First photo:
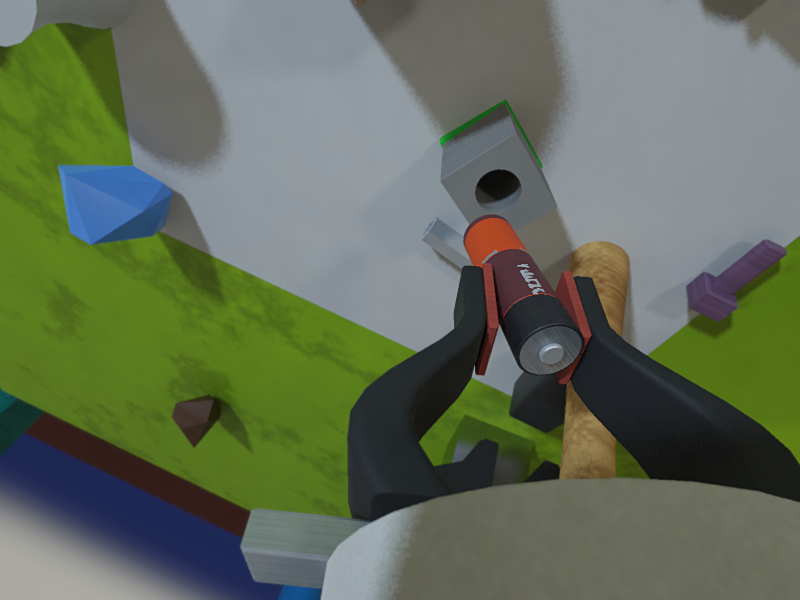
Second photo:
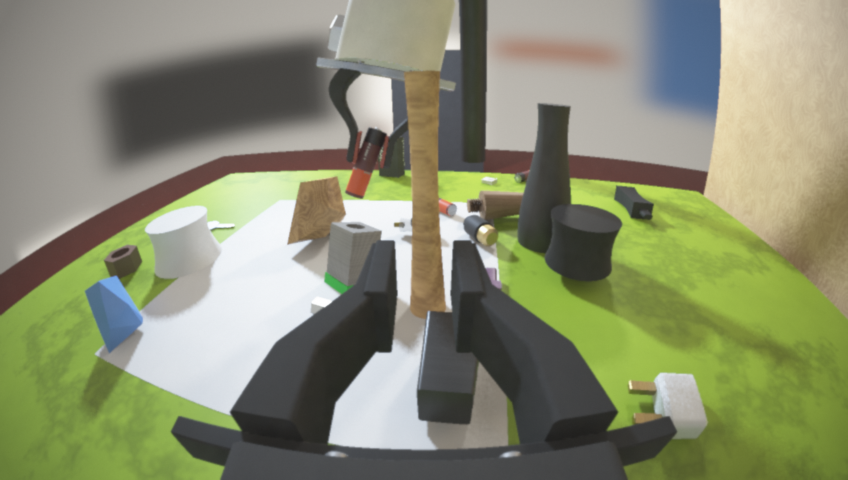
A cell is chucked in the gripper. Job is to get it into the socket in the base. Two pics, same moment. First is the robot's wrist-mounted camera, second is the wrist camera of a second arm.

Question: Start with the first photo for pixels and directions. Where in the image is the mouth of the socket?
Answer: (498,191)
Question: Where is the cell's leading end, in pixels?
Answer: (487,236)
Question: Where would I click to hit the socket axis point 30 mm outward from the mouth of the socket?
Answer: (505,233)
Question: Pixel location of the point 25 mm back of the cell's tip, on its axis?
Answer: (513,284)
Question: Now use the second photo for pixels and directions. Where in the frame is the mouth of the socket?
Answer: (355,226)
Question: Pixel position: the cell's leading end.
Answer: (353,195)
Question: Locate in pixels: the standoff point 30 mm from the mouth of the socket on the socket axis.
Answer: (360,186)
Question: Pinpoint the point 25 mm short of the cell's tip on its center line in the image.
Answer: (365,163)
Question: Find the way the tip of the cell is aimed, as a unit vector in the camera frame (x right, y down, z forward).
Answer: [-0.36, 0.91, 0.20]
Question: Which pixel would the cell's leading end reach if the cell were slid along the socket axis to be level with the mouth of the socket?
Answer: (350,227)
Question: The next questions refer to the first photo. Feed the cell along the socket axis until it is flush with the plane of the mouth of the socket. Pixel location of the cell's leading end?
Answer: (483,204)
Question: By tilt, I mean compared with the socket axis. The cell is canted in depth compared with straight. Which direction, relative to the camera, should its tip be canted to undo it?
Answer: Away from the camera
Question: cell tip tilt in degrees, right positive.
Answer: -11.3
